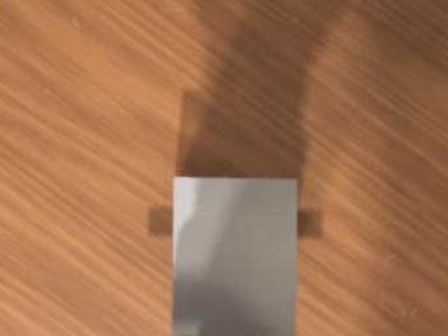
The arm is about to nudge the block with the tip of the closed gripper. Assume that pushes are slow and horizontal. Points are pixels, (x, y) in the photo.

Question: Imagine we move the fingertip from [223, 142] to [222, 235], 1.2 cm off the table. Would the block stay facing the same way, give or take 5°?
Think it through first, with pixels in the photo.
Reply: In the photo, it goes mostly down.
The center of mass is at [226, 253]. Projected to the push's height, it's at [222, 252].
The push's line passes through the center of mass.
Pushing down, through the center of mass, slides it with almost no turn.
Answer: Yes
